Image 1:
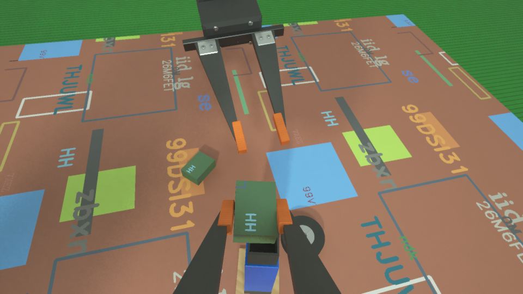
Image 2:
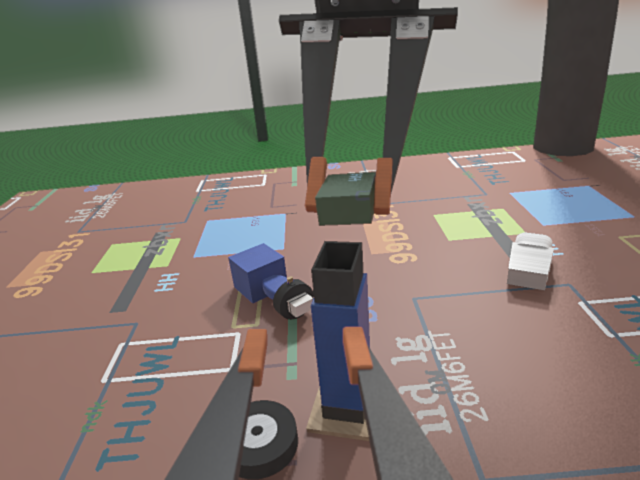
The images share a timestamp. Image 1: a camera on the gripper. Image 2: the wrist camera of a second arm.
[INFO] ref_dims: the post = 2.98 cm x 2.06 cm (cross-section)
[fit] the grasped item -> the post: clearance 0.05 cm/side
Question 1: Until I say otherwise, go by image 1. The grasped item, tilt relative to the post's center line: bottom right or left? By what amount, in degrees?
left, 3 deg

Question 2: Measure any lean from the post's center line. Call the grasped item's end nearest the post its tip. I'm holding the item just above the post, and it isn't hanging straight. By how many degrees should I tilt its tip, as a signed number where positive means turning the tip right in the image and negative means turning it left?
3°

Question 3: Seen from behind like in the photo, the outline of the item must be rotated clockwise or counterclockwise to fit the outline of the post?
clockwise

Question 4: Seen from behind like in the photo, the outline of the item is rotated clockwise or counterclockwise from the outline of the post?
counterclockwise

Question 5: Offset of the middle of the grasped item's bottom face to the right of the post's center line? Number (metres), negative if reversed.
-0.008

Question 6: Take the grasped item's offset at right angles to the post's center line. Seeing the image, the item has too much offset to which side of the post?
The left

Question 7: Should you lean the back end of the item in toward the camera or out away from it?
away

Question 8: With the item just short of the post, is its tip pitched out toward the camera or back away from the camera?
Back away from the camera
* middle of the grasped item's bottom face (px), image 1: [253, 215]
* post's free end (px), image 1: [264, 233]
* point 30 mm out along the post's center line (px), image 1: [266, 213]
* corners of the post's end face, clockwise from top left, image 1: [250, 212], [279, 213], [279, 256], [247, 254]
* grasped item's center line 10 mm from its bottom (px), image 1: [255, 209]
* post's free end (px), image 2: [337, 255]
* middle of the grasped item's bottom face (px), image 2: [349, 211]
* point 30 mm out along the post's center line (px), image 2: [333, 201]
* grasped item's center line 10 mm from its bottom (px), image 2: [347, 191]
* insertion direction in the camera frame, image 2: [0.08, 0.88, 0.47]
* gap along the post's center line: 0.025 m
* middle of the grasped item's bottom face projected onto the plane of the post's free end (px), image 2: [352, 256]
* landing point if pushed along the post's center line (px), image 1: [252, 232]

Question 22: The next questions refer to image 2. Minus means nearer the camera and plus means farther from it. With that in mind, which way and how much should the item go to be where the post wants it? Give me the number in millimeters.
+2 mm

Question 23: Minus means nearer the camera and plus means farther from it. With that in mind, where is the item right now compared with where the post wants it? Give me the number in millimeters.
-2 mm

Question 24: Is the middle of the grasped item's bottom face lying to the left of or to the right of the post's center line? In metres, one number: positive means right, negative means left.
+0.007
